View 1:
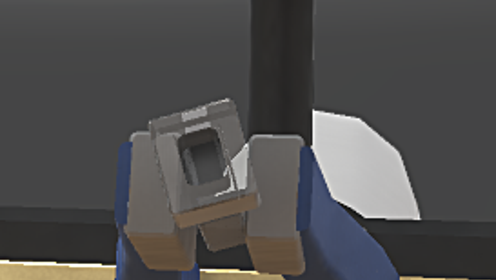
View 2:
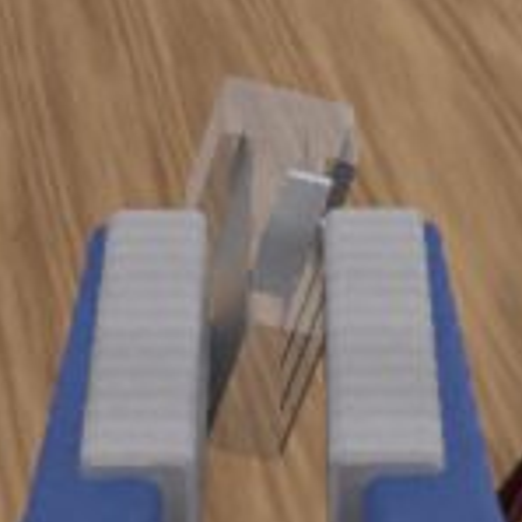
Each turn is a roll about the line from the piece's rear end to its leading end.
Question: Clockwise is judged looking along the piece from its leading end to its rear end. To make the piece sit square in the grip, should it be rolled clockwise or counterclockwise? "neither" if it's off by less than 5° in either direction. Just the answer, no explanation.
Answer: clockwise
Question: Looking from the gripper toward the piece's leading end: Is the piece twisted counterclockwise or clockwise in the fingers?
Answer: clockwise
